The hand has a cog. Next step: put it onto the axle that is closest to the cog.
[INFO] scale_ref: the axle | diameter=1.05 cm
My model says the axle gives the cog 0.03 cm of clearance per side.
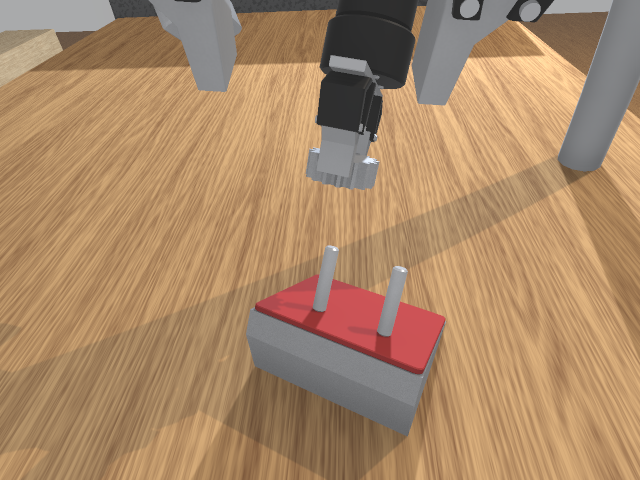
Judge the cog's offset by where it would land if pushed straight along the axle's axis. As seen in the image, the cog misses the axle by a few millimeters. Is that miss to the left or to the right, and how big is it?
To the left, 5.1 mm
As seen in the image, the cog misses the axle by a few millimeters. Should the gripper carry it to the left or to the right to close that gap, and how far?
To the right, 5.1 mm
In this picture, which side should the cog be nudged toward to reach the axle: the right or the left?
It should be nudged toward the right.
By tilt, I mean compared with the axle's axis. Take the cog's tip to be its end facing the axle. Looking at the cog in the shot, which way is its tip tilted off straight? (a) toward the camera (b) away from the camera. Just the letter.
b
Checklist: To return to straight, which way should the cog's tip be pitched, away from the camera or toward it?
The tip should be pitched 8° toward the camera.
